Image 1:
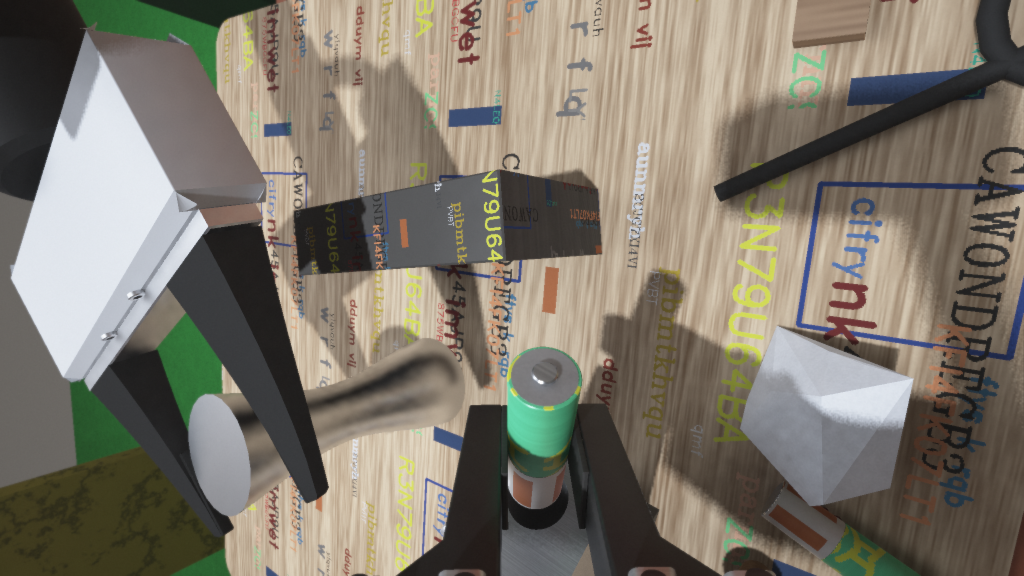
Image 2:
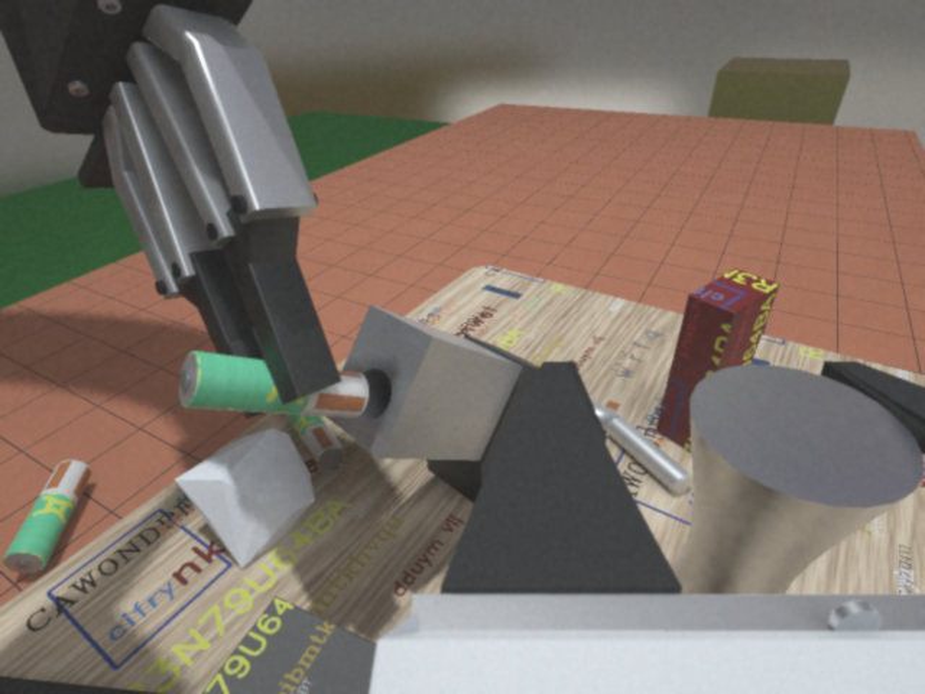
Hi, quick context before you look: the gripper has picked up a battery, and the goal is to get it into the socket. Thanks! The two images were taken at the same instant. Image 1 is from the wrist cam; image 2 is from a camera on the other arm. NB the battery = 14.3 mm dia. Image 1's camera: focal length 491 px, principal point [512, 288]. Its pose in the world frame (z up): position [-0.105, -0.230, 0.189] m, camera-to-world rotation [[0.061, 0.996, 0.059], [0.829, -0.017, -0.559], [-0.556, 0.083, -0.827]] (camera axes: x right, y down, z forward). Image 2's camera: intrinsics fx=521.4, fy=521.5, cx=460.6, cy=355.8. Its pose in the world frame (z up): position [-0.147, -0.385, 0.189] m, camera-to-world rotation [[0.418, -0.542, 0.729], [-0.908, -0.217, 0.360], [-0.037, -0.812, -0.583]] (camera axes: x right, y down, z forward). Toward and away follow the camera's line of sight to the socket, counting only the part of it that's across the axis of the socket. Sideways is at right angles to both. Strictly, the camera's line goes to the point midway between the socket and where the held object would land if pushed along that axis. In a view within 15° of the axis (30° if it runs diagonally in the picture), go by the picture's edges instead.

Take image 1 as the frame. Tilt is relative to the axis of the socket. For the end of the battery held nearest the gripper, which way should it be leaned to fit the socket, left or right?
left
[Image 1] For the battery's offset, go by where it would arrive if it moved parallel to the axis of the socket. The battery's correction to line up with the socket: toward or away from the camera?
Toward
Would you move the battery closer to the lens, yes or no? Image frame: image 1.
Yes
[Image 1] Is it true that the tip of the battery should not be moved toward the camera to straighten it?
No
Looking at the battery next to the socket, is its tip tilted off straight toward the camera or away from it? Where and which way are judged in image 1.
Its tip is tilted off away from the camera.
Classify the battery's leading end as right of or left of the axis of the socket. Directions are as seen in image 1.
right
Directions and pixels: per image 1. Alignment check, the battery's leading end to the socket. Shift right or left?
left
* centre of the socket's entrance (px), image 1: [537, 496]
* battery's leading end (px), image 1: [534, 481]
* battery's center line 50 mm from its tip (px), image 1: [544, 375]
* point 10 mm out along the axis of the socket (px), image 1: [531, 481]
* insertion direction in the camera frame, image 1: [0.19, 0.68, 0.71]
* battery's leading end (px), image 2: [356, 395]
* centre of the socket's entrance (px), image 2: [372, 393]
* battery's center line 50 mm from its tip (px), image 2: [187, 379]
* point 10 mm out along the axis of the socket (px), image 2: [350, 390]
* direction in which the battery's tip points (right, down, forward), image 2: [0.71, 0.13, 0.69]
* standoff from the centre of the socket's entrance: 7 mm
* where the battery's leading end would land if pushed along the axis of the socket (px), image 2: [371, 397]
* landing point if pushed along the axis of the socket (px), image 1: [538, 491]
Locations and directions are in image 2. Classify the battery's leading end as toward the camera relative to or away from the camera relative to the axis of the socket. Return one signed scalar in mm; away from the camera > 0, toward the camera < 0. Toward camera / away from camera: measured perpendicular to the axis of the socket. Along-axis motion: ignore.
0
